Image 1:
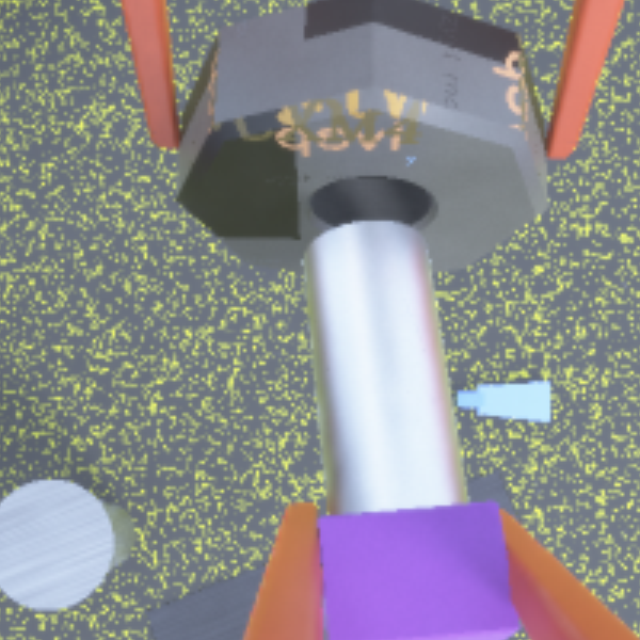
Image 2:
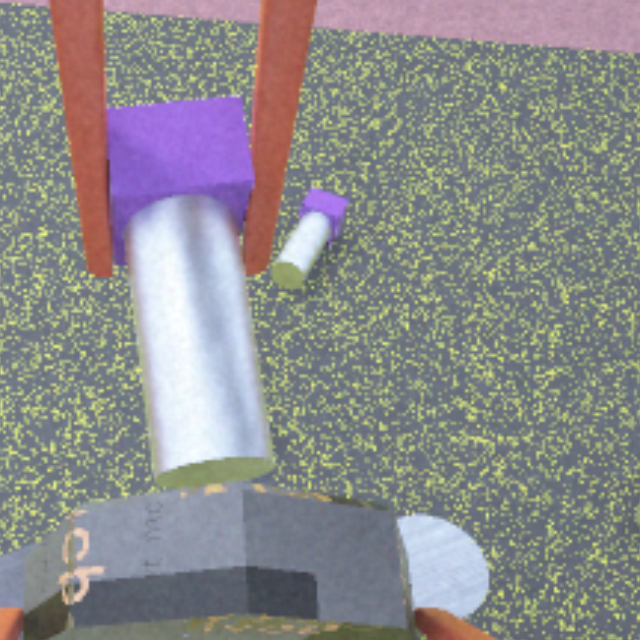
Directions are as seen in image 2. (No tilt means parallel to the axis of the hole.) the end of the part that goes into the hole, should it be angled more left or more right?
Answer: left
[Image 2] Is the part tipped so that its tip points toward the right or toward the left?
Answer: Its tip points toward the right.
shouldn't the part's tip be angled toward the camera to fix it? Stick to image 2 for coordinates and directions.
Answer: yes
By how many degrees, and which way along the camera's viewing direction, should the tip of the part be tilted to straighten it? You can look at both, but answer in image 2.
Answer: 8° toward the camera
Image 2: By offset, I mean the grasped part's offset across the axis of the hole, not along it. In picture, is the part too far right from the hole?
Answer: Yes
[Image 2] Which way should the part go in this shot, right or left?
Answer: It should go left.
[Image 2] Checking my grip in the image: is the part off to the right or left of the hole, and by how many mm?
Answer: Right, 1.7 mm
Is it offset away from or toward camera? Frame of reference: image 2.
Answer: Toward
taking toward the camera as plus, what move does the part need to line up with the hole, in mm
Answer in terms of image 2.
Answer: -4.9 mm
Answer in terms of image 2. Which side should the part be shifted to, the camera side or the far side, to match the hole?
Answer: The far side, 4.9 mm.
